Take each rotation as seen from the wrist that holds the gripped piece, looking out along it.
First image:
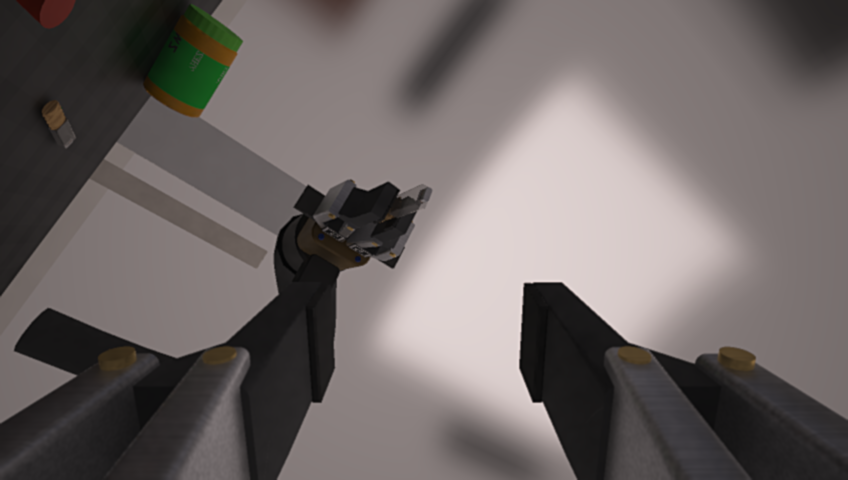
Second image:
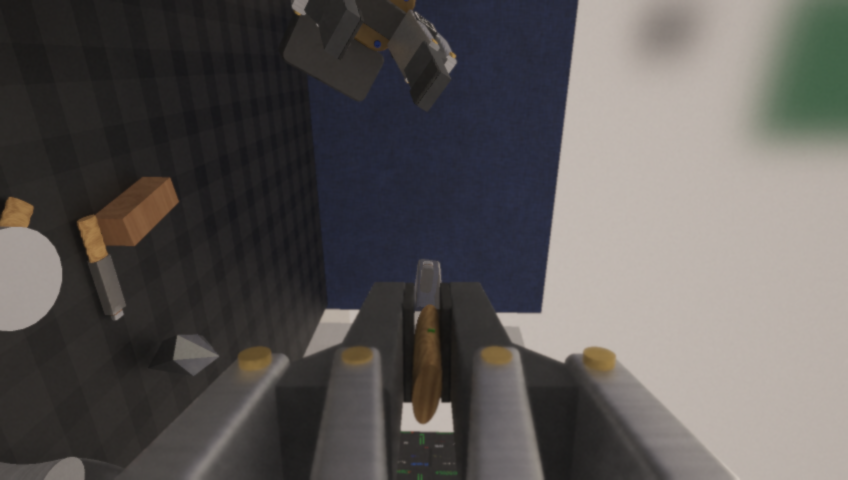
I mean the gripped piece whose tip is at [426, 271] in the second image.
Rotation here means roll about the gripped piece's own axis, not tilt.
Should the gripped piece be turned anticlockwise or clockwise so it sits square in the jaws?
Anticlockwise
